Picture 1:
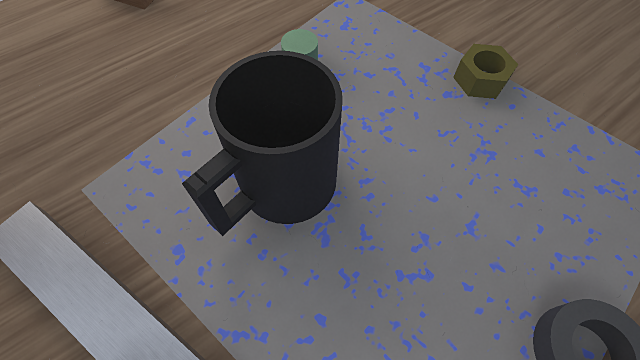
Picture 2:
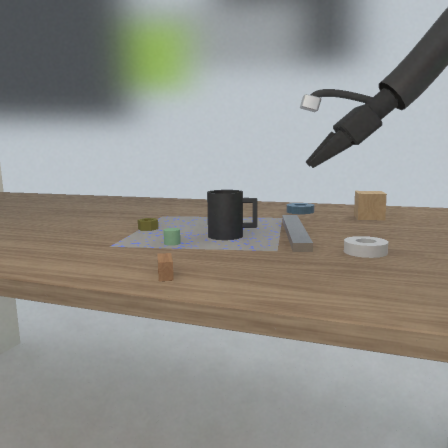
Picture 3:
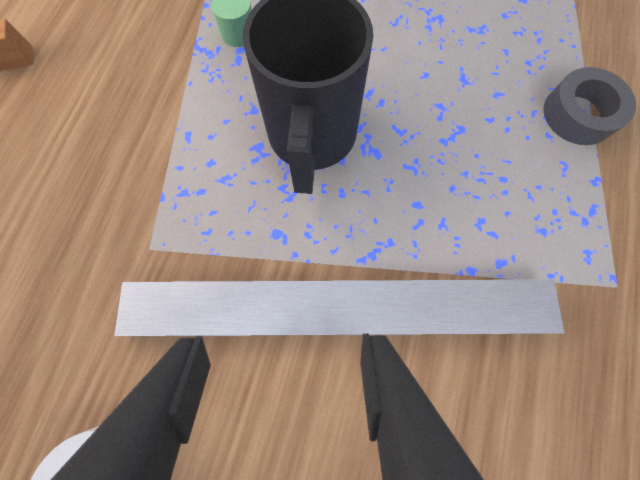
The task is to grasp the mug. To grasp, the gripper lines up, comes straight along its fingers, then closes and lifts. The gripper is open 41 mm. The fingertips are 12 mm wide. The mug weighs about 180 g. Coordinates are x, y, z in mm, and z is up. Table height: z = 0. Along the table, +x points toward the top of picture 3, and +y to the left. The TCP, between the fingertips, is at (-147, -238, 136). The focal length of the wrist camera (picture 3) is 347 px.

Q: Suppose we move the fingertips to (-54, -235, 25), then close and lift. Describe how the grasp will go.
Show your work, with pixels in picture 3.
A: Open fingertips: (269, 193) and (332, 192)
Their height above the table: 25 mm
Way in: clear.
The fingers overlap it by 3 mm from their tips.
Width at the pads: 11 mm
Once gripped, the pads press on it head-on.
Weight: about 180 g
Center of mass: (309, 104)
The pads can hold that.
Answer: It's held firmly, and lifts cleanly.

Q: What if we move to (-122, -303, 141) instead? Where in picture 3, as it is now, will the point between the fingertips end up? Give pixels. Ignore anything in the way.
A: (523, 252)

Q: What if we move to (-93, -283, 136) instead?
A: (433, 165)
